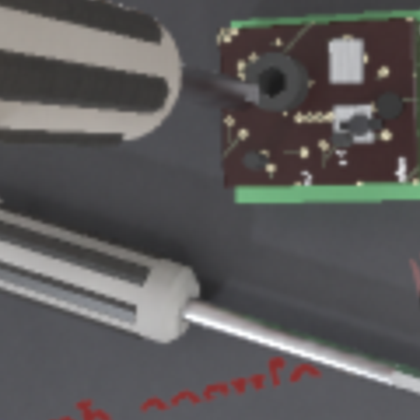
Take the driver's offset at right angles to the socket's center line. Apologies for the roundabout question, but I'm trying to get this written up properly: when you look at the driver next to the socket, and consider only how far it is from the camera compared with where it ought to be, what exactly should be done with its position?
Move it farther from the camera

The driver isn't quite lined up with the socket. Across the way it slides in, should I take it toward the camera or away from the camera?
away

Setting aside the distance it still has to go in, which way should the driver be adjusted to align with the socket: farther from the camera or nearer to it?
Farther

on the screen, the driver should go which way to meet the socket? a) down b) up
b

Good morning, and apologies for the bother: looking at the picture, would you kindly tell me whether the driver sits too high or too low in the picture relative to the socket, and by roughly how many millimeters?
Too low, by 4 mm
